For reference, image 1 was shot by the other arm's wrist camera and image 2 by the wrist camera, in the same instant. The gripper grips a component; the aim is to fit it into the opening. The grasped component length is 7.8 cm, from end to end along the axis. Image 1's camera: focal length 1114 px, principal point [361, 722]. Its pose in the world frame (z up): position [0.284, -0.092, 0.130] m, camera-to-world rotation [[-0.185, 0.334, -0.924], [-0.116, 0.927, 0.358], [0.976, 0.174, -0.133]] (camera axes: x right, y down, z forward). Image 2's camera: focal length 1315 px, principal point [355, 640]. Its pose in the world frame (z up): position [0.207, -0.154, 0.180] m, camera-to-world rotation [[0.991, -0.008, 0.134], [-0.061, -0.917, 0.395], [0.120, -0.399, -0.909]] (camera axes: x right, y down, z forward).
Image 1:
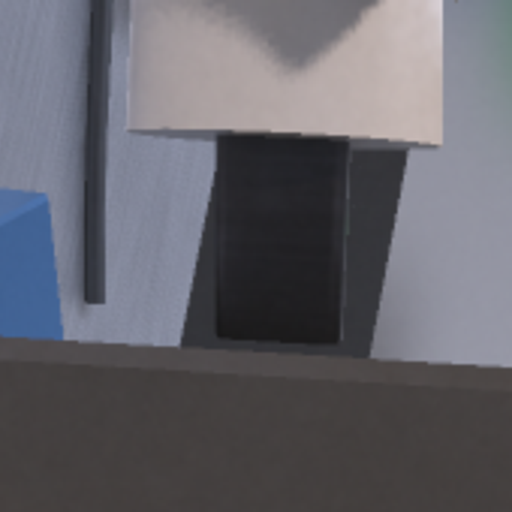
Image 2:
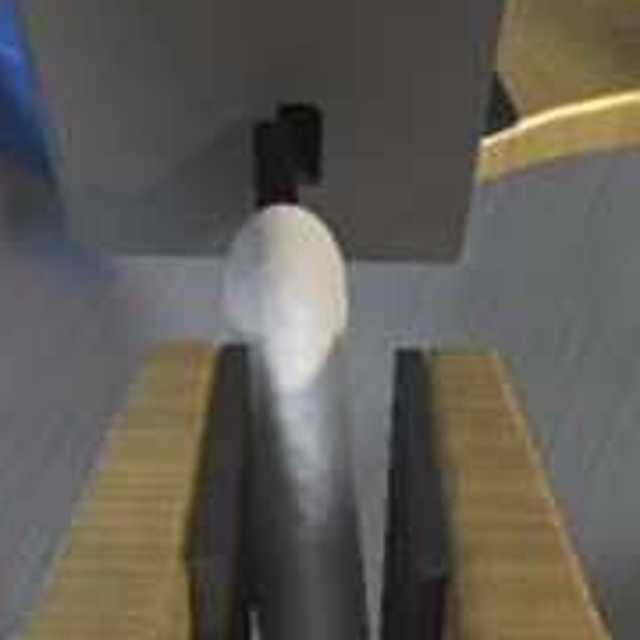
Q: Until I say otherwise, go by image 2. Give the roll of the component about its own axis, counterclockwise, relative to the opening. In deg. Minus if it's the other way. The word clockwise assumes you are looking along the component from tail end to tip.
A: 0.0
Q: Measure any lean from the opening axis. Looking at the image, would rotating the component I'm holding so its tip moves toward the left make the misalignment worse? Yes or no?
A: Yes
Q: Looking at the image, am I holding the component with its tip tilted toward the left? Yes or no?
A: Yes
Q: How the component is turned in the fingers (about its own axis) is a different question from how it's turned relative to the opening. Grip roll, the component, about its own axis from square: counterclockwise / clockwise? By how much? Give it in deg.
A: 0.0°
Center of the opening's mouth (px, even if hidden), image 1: [274, 357]
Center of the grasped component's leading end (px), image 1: [279, 341]
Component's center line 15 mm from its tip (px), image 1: [284, 60]
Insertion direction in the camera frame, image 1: [-0.06, 0.95, 0.29]
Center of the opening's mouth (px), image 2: [298, 147]
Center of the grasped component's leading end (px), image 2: [273, 158]
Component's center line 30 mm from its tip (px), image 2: [307, 566]
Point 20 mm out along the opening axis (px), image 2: [291, 406]
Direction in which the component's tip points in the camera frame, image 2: [-0.09, -0.94, 0.33]
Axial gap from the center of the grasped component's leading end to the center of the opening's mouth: 1 mm
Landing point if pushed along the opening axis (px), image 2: [273, 147]
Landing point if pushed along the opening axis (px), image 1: [278, 357]
